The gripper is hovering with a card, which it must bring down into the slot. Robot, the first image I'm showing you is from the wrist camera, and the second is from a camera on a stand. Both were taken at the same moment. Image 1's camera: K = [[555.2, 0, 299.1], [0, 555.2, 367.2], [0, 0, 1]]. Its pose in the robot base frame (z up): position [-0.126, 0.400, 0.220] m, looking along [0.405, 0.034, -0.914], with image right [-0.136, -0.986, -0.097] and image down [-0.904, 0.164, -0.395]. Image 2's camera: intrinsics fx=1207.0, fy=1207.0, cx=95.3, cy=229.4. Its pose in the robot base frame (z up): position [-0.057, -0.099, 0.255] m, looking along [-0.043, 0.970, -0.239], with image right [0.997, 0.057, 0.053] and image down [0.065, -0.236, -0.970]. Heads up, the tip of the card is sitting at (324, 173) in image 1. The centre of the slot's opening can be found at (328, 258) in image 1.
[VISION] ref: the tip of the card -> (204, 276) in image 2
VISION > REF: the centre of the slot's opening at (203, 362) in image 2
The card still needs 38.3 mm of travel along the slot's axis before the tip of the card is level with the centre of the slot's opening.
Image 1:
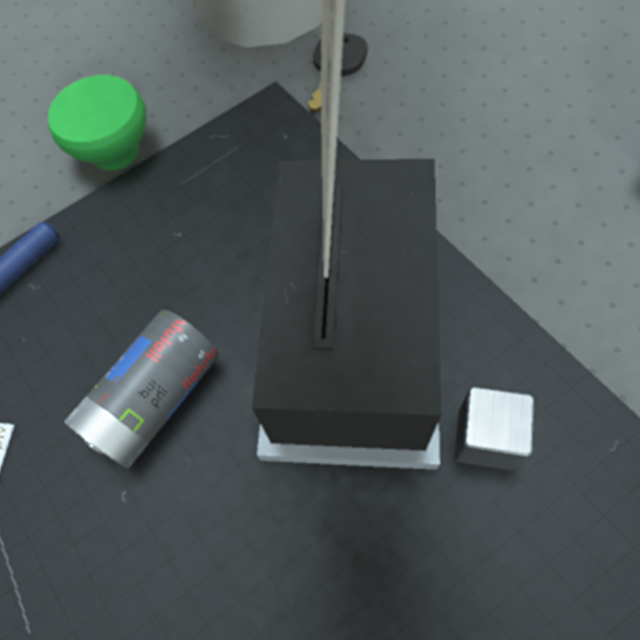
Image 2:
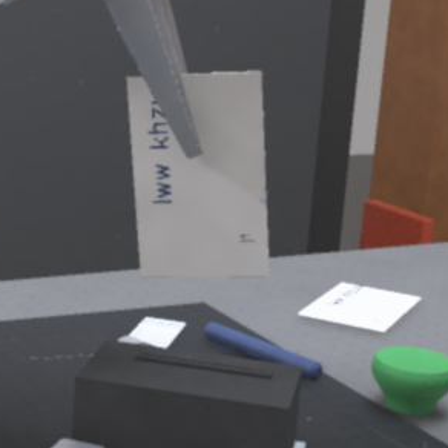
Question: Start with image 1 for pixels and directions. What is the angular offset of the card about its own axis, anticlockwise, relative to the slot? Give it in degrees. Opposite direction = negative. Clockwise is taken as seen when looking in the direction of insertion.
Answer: +4
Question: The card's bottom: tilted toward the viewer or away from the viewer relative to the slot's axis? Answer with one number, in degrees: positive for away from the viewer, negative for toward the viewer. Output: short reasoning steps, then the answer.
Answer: If it were straight, the card would be seen about 43° from end-on
It's seen about 36° from end-on
Its rear end leans 43 - 36 = 7° toward the viewer, so its bottom points away from the viewer
Answer: +7
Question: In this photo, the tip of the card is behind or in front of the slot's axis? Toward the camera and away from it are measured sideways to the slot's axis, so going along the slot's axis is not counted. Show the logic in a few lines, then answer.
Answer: Image 1: bottom at (324, 173), slot at (328, 258)
Image 2: bottom at (204, 276), slot at (203, 362)
Let g be the gap along the axis, d the offset away from image 1's camera, and s the offset to the right in image 1
s ≈ 0.7 mm
In image 1 it looks 19.7 mm out along the axis: 0.57 g + 0.82 d = 19.7
In image 2 it looks 35.8 mm out along the axis: 0.94 g - 0.01 d - 0.34 s = 35.8
Solving: g = 38.3 mm, d = -2.6 mm
Answer: in front
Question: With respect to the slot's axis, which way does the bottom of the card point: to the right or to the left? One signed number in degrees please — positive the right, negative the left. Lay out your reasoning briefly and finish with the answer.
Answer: Bottom at (324, 173)
30 mm back along its center line: (327, 72)
If it were straight, that would be at (315, 59)
The difference has a component of 11.1 px to the right
At about 5.38 px/mm, that's 11.1 / 5.38 = 2.1 mm
Its rear end leans asin(2.1 / 30) = 4° that way, so its bottom points to the left
Answer: -4
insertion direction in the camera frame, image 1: [0.10, 0.39, 0.91]
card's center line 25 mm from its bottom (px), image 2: (201, 219)
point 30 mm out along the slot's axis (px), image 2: (208, 295)
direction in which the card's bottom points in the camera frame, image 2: [0.08, 0.95, 0.29]
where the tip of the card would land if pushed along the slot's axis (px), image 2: (197, 362)
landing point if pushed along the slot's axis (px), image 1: (331, 264)
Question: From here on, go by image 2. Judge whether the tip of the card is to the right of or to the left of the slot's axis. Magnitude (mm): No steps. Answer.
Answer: 2.4 mm left
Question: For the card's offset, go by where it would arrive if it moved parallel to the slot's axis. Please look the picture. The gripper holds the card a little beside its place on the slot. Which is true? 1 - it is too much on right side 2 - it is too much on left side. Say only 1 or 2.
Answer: 2
